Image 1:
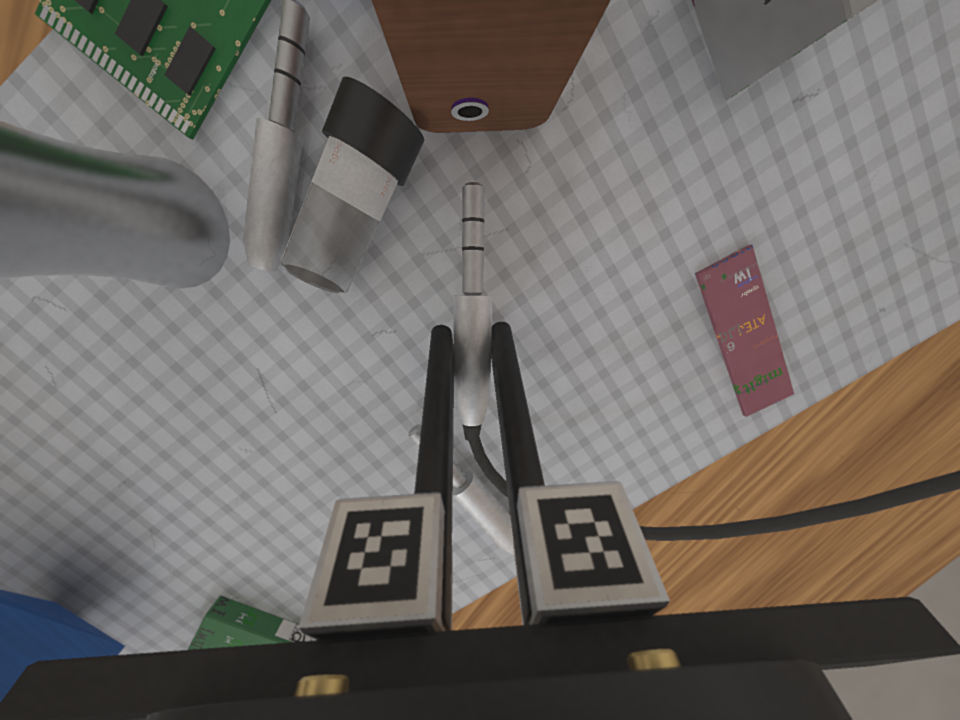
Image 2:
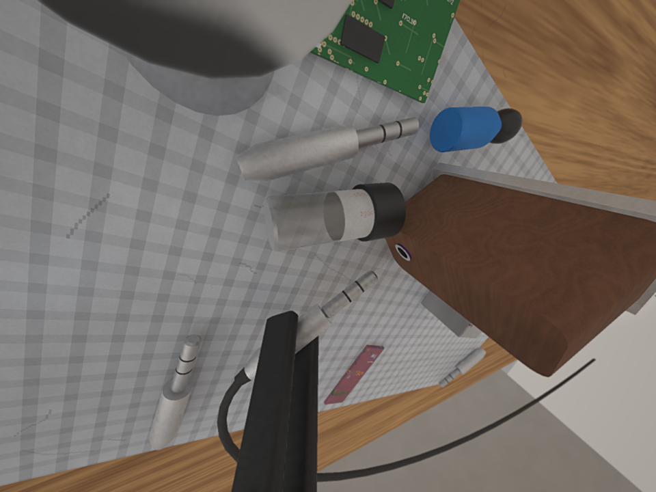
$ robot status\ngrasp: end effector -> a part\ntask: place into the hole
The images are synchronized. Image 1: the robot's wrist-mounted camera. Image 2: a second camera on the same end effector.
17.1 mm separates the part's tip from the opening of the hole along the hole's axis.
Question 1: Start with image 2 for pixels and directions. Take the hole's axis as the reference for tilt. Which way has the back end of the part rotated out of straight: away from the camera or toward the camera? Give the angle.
Toward the camera, 4°
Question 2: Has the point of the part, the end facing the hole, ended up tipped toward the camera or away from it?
Away from it
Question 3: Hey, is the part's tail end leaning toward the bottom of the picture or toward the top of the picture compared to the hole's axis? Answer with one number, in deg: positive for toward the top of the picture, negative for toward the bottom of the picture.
0
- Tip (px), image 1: (473, 184)
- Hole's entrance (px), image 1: (469, 111)
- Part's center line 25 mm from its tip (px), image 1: (472, 278)
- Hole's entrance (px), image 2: (402, 252)
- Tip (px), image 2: (374, 274)
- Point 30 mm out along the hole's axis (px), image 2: (353, 291)
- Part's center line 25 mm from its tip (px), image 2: (332, 307)
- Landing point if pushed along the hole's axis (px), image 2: (402, 252)
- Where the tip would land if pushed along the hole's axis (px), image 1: (469, 111)
